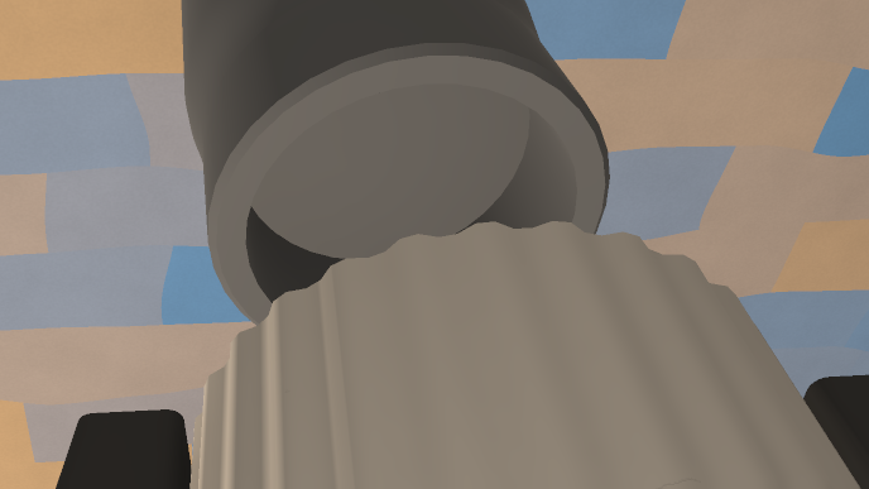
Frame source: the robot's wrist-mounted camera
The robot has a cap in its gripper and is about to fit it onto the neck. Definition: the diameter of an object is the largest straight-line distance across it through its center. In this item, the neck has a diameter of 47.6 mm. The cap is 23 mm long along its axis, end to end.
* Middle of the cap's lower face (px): [476, 438]
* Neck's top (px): [413, 228]
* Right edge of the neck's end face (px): [603, 163]
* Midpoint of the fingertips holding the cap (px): [486, 473]
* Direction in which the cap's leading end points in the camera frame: [-0.04, -0.57, 0.82]
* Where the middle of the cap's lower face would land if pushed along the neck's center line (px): [410, 248]
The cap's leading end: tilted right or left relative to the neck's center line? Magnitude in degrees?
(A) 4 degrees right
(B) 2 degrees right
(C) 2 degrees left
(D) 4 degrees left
A
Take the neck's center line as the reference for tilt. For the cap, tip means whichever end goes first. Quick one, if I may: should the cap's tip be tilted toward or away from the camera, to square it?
Toward
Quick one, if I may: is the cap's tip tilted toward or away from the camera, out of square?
Away
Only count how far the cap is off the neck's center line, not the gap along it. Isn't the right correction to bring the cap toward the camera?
Yes
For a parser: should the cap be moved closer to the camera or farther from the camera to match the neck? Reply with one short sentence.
It should be moved closer to the camera.
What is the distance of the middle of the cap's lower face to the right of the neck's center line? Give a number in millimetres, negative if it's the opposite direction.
-1.0
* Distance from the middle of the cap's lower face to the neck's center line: 3.1 mm
